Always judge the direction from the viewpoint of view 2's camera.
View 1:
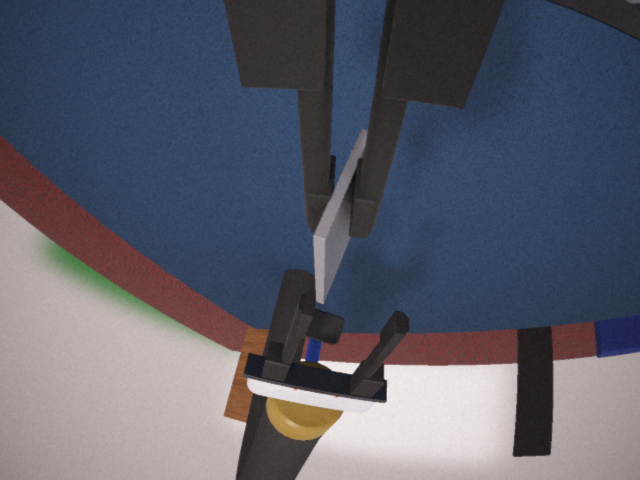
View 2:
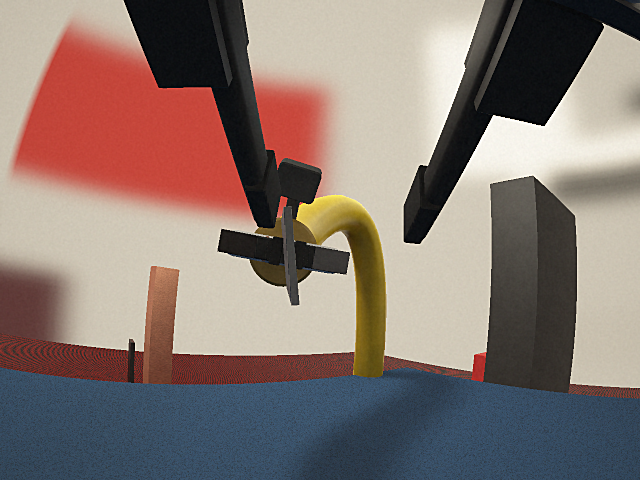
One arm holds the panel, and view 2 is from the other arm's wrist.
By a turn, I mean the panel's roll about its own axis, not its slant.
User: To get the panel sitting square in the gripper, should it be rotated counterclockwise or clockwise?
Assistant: clockwise
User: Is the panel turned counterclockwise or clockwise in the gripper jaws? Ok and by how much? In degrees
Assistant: 15° counterclockwise
